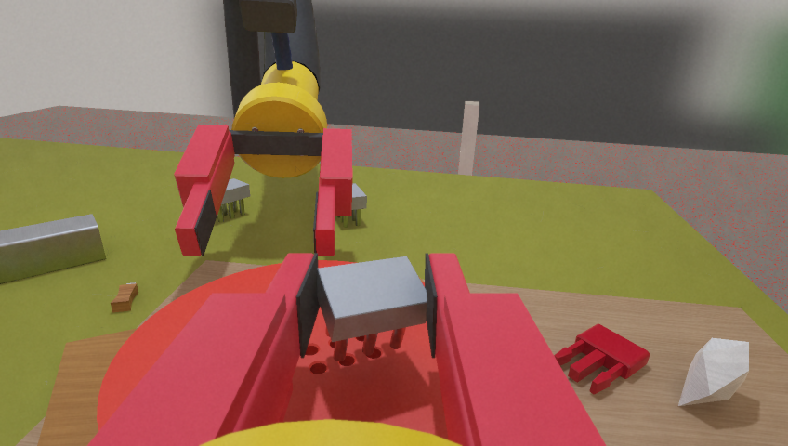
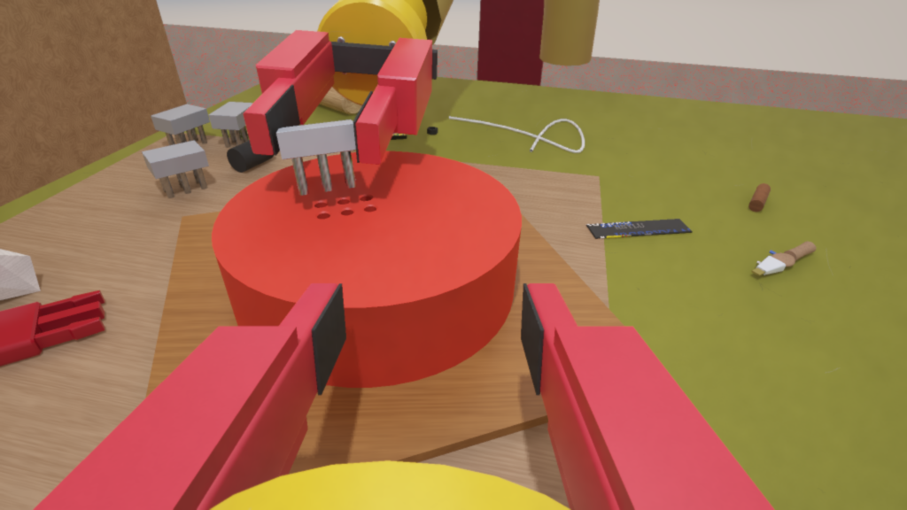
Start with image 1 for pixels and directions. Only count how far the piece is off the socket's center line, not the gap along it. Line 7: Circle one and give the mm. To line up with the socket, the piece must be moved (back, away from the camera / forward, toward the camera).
Back, away from the camera, 3 mm
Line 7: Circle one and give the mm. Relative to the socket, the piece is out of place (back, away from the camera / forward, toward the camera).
Forward, toward the camera, 3 mm
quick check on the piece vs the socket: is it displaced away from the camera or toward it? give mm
toward the camera, 3 mm
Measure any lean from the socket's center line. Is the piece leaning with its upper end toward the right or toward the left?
Its upper end is leaning toward the right.
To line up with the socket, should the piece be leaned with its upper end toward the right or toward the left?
Its upper end should be leaned toward the left.
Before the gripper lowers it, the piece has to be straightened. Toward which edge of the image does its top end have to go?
Left
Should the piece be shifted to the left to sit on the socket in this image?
Yes
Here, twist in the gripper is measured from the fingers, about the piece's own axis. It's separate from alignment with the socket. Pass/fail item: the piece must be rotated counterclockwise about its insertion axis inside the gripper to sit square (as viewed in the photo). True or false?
False
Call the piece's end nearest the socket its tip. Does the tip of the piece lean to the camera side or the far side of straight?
It leans to the far side, by 14.0°.
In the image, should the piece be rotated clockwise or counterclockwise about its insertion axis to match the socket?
counterclockwise
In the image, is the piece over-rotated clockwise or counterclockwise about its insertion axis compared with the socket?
clockwise
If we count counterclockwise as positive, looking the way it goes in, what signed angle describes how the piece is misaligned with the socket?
-2.4°
